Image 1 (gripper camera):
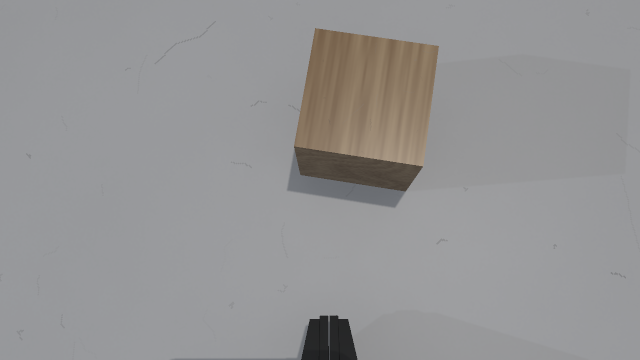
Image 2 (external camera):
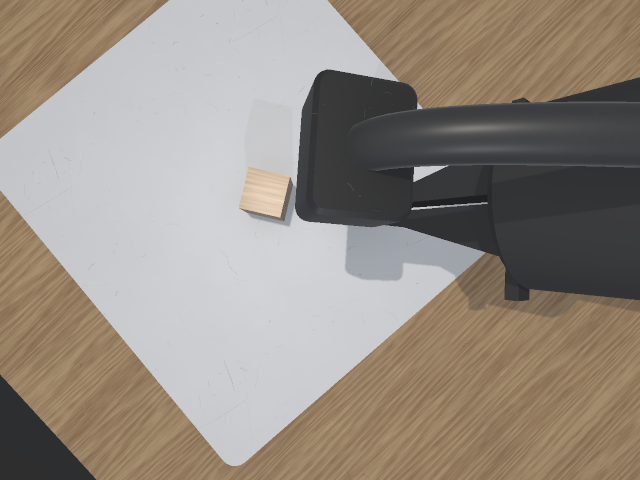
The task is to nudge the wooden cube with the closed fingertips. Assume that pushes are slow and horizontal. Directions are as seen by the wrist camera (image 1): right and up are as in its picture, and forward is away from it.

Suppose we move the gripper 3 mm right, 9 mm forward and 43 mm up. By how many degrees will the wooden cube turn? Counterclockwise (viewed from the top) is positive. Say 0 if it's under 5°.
-8
